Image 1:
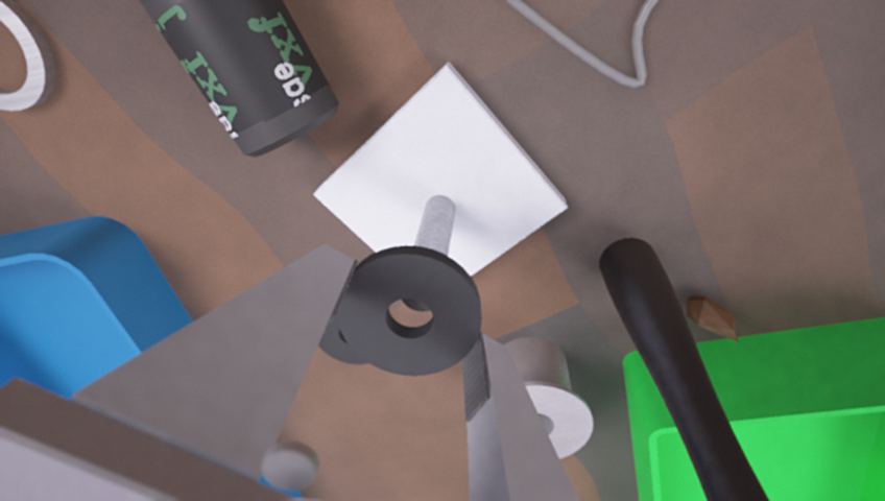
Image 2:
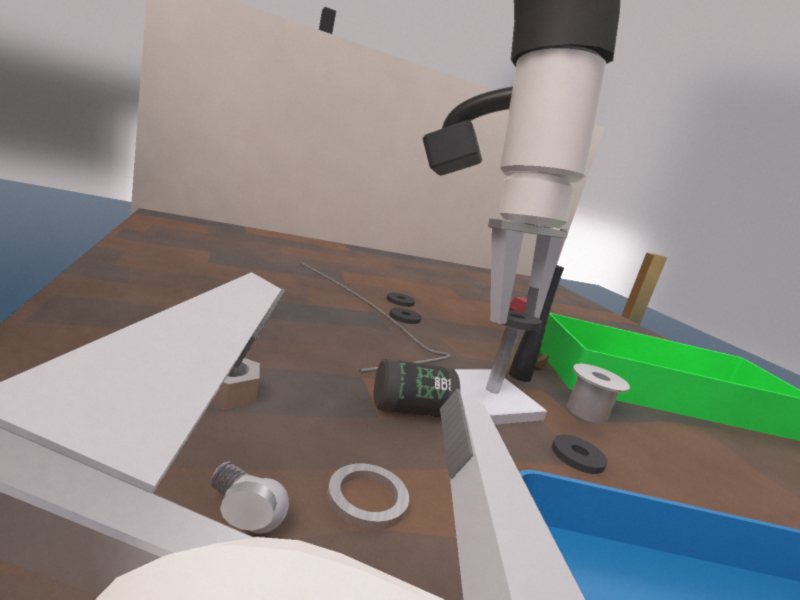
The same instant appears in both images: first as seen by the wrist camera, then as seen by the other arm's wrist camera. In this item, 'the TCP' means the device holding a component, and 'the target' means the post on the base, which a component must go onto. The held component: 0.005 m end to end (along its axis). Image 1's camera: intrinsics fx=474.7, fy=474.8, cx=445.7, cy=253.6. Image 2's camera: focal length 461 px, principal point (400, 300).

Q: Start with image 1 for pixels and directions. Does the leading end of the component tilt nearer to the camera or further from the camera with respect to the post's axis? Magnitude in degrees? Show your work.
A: Leading end at (411, 307)
10 mm back along its center line: (406, 331)
If it were straight, that would be at (405, 334)
The difference has a component of 3.0 px nearer to the camera
At about 3.4 px/mm, that's 3.0 / 3.4 = 0.9 mm
Its back end leans asin(0.9 / 10) = 5° that way, so its leading end points further from the camera
Answer: further, 5°
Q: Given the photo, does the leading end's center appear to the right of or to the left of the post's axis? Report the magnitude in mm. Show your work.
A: Leading end at (411, 307), post at (420, 294)
Gap along the axis ≈ 4.6 mm
Pushed straight on, it lands at (414, 296)
Its miss has a component of 5.7 px to the left
Scale that way ≈ 3.98 px/mm
Offset = 5.7 / 3.98 = 1.4 mm
Answer: left, 1.4 mm
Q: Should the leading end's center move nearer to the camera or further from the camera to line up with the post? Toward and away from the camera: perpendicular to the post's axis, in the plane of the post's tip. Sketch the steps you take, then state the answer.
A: Image 1: leading end at (411, 307), post at (420, 294)
Image 2: leading end at (515, 322), post at (513, 327)
Let g be the gap along the axis, d the offset away from image 1's camera, and s the offset to the right in image 1
s ≈ -1.4 mm
In image 1 it looks 3.5 mm out along the axis: 0.59 g + 0.81 d + 0.01 s = 3.5
In image 2 it looks 4.0 mm out along the axis: 0.96 g - 0.04 d + 0.26 s = 4.0
Solving: g = 4.6 mm, d = 1.0 mm
Answer: nearer
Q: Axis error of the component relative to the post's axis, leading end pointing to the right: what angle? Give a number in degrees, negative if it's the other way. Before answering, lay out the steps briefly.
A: Leading end at (411, 307)
10 mm back along its center line: (406, 331)
If it were straight, that would be at (405, 334)
The difference has a component of 1.0 px to the right
At about 4.45 px/mm, that's 1.0 / 4.45 = 0.2 mm
Its back end leans asin(0.2 / 10) = 1° that way, so its leading end points to the left
Answer: -1
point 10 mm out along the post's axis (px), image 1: (414, 319)
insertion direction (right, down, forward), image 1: [0.09, -0.51, 0.86]
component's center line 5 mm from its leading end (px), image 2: (517, 316)
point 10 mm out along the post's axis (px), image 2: (517, 315)
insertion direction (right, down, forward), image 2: [-0.23, 0.93, 0.27]
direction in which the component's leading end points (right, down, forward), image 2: [-0.17, 0.96, 0.22]
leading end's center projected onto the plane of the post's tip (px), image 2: (513, 328)
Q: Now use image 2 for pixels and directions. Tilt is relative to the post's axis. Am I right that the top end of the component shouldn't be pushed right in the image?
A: No
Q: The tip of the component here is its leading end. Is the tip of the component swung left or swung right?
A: It's swung right.
